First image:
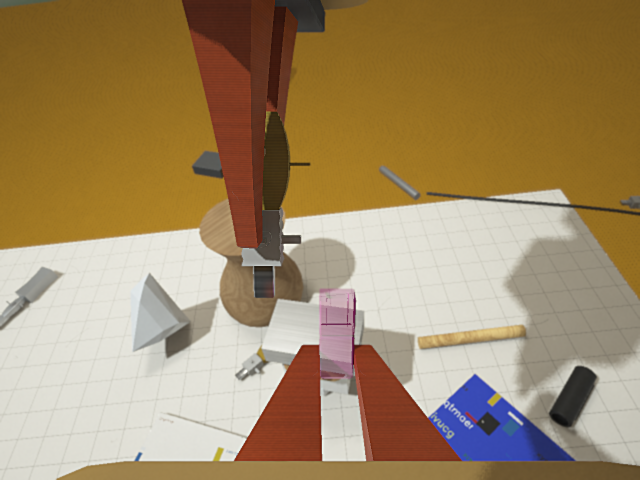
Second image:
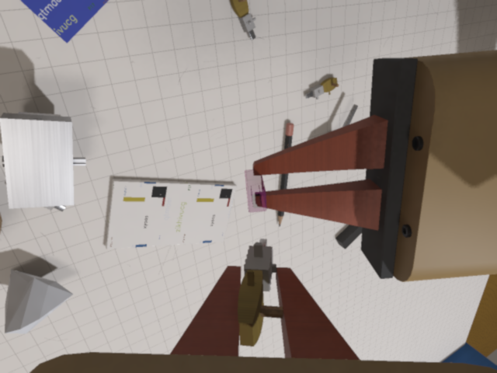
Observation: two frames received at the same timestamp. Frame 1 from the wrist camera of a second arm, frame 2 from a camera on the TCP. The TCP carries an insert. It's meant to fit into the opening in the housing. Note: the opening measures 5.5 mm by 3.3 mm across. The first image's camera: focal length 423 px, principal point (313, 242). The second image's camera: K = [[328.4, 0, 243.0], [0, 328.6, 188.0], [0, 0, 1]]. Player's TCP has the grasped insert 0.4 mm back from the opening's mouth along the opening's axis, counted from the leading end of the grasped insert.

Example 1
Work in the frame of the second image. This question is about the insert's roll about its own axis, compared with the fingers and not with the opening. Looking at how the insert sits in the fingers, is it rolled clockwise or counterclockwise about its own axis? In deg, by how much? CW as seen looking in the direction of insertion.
5° counterclockwise
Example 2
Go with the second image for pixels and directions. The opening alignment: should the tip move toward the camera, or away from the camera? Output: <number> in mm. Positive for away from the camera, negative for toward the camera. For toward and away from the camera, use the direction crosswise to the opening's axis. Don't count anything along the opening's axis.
-18.2
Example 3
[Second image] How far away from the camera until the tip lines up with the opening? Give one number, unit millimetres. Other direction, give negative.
-18.2
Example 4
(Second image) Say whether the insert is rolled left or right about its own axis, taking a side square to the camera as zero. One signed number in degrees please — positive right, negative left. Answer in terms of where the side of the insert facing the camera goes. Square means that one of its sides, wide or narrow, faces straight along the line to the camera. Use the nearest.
-11
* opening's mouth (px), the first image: (337, 294)
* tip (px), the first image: (264, 296)
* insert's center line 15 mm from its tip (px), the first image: (263, 236)
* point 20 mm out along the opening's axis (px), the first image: (339, 219)
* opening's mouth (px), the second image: (256, 200)
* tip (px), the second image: (263, 244)
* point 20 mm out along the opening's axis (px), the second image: (261, 227)
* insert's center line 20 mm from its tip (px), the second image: (257, 277)
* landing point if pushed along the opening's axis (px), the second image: (263, 243)
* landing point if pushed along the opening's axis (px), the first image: (264, 297)
